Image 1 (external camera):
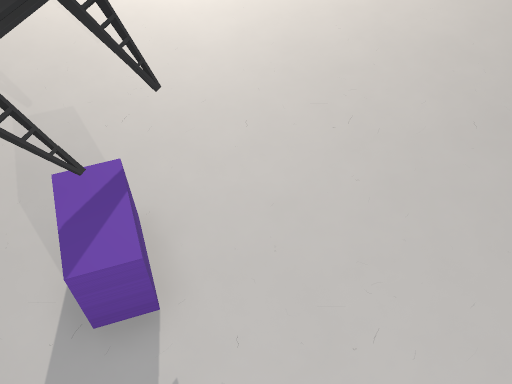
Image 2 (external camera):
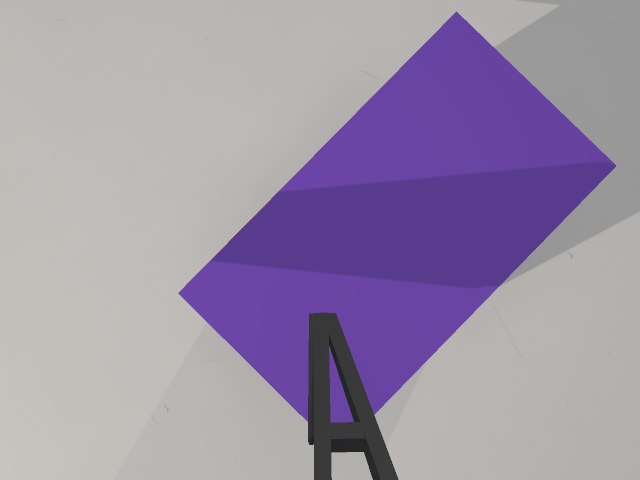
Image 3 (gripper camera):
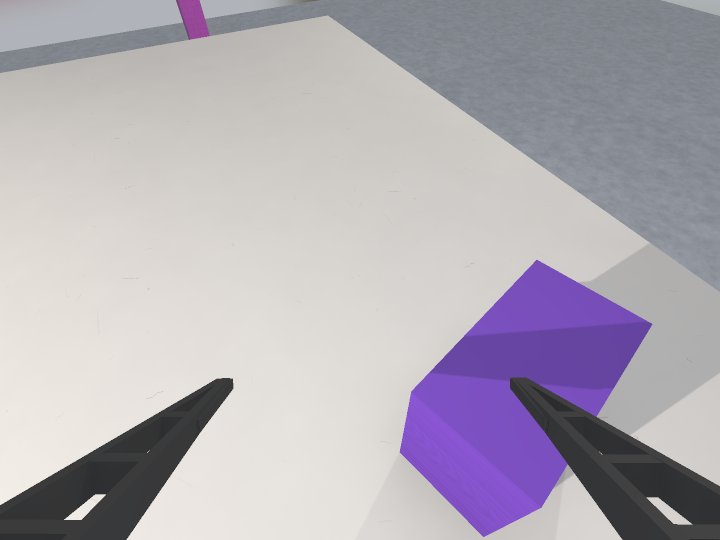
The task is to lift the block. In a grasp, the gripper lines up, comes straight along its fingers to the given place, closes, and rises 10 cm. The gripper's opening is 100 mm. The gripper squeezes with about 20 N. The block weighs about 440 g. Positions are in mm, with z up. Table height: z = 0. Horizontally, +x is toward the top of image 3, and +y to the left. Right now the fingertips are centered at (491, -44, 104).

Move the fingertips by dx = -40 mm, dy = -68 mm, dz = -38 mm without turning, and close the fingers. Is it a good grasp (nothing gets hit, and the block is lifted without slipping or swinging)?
No
